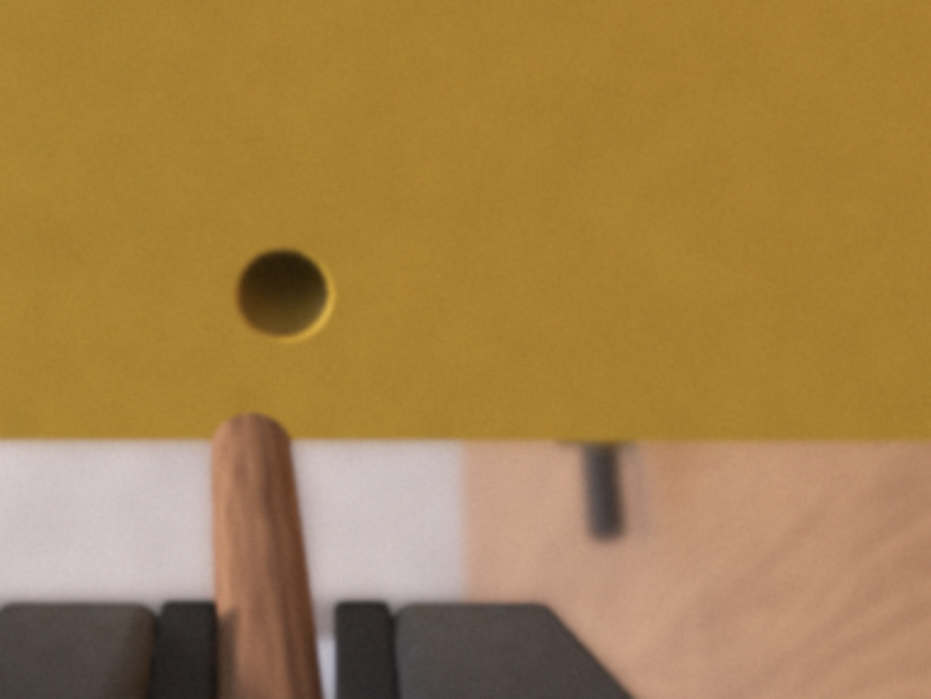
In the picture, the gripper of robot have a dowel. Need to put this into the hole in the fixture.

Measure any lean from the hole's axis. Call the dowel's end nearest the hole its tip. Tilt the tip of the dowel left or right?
Right
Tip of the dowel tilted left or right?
Left
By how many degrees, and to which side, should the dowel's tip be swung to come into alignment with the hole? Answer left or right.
3 degrees, right
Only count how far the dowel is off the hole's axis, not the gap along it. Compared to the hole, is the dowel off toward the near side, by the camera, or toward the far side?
Toward the far side, 4 mm.
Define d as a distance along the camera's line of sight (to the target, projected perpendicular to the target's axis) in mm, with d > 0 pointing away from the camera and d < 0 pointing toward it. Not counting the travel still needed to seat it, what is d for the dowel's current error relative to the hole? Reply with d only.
4
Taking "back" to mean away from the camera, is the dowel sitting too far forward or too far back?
too far back
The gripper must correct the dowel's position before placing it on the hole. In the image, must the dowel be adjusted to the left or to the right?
To the right
